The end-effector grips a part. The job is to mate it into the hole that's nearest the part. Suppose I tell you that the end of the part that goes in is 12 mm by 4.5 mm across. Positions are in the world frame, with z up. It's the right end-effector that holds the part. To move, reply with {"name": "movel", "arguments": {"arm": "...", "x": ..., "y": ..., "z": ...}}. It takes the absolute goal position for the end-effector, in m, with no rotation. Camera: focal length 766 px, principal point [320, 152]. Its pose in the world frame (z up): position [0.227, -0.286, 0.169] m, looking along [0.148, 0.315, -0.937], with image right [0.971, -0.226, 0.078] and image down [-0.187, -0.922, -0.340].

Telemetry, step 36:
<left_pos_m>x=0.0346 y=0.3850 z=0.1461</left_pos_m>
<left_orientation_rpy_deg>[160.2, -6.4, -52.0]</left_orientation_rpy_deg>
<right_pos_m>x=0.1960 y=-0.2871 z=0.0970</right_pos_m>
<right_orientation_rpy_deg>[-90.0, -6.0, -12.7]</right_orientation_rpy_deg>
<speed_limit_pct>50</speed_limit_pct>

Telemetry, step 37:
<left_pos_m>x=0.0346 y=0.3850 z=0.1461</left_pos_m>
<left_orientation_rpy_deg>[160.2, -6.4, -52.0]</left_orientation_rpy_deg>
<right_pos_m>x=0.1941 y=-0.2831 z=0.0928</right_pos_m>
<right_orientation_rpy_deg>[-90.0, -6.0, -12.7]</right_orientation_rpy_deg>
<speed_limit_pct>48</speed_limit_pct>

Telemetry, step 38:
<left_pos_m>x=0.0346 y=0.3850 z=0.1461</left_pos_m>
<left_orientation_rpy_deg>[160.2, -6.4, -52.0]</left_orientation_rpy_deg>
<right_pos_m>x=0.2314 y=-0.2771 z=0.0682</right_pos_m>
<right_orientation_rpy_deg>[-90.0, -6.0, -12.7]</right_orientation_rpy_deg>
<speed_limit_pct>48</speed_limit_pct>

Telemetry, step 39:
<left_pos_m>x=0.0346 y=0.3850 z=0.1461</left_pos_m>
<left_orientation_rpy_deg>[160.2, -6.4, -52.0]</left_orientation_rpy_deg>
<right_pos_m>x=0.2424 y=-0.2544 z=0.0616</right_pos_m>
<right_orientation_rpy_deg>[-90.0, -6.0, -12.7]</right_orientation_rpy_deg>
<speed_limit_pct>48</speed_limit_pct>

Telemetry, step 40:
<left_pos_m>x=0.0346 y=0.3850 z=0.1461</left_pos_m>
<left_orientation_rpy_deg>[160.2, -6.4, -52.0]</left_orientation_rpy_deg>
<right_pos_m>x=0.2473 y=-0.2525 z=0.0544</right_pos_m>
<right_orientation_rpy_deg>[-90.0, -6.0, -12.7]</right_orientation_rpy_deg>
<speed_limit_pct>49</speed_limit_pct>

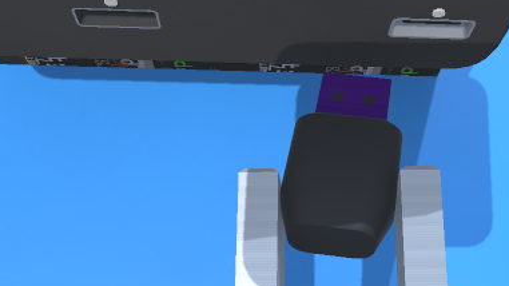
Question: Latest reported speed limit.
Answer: 49%
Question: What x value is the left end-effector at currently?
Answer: 0.0346
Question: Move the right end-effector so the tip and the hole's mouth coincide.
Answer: {"name": "movel", "arguments": {"arm": "right", "x": 0.2591, "y": -0.2501, "z": 0.0659}}
